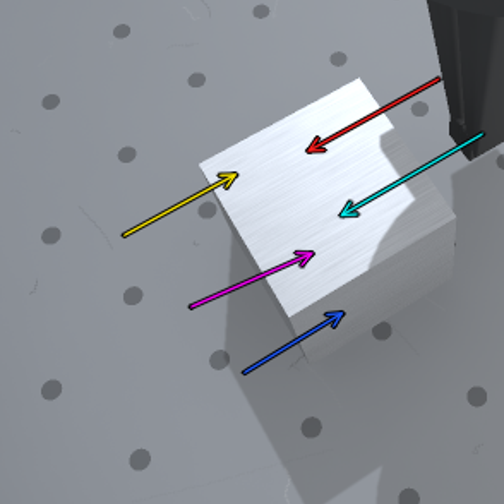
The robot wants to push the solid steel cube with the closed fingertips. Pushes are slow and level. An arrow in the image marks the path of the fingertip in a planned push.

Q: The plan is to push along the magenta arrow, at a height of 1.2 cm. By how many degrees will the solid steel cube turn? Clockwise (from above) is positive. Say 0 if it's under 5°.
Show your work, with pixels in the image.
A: The push goes from (191, 306) to (311, 253).
In the image, it goes mostly right.
The center of mass is at (334, 225). Projected to the push's height, it's at (337, 241).
The push's line passes through the center of mass.
Pushing right, through the center of mass, slides it with almost no turn.
Answer: 0
